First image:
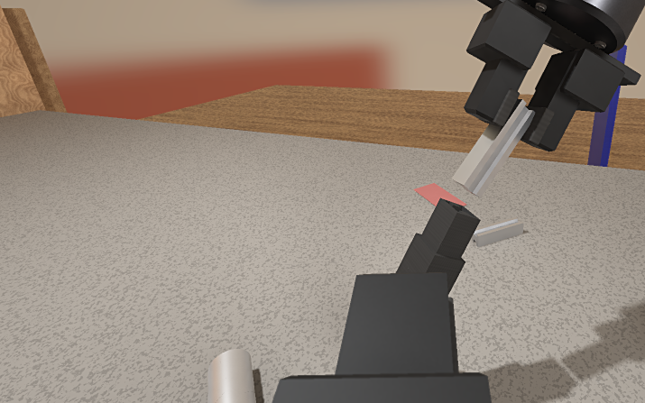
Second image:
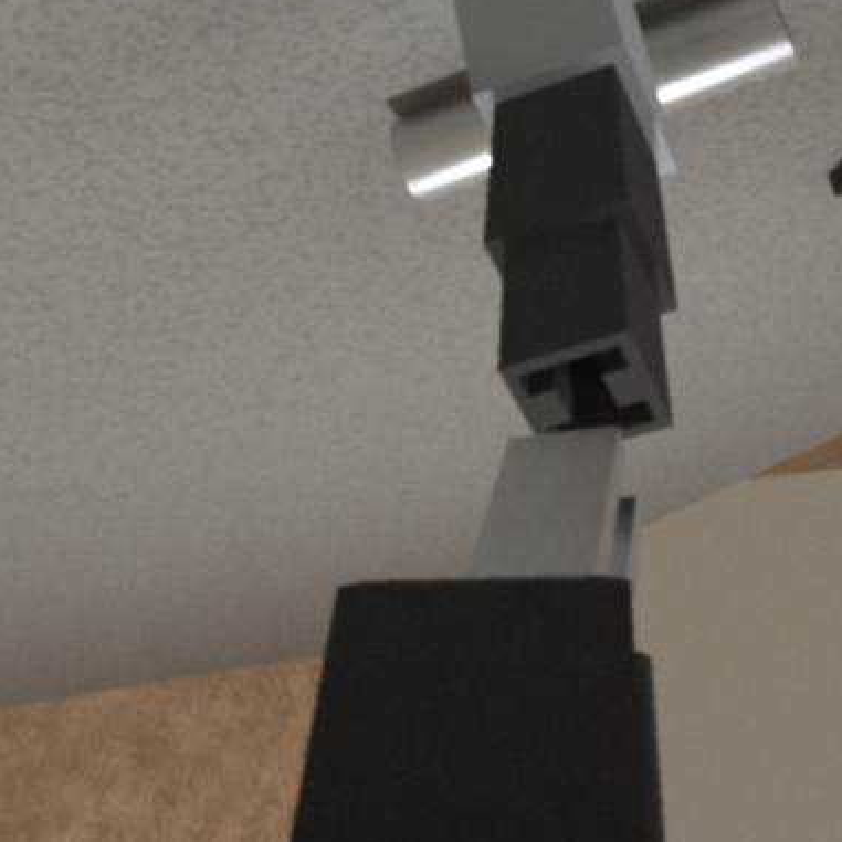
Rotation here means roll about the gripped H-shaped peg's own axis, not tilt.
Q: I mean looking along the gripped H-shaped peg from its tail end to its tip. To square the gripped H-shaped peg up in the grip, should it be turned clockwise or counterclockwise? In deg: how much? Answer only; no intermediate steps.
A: clockwise, 13°
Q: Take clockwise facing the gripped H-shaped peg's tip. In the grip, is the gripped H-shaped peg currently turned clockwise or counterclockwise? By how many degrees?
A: clockwise, 13°
